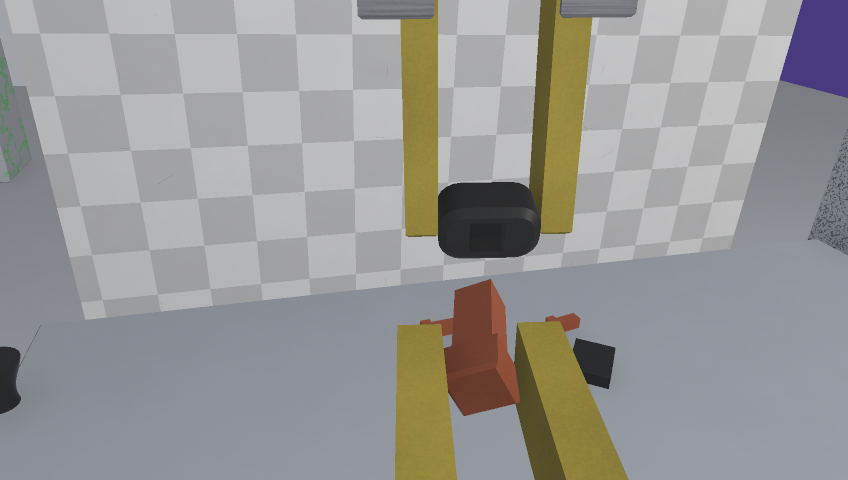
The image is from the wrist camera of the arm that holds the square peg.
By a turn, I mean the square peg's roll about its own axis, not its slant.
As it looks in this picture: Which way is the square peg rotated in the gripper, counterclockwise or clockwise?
counterclockwise
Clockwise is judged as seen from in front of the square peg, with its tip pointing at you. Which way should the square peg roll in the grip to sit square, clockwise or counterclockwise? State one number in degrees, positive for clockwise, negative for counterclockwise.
-26
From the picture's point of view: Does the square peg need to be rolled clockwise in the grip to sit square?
yes
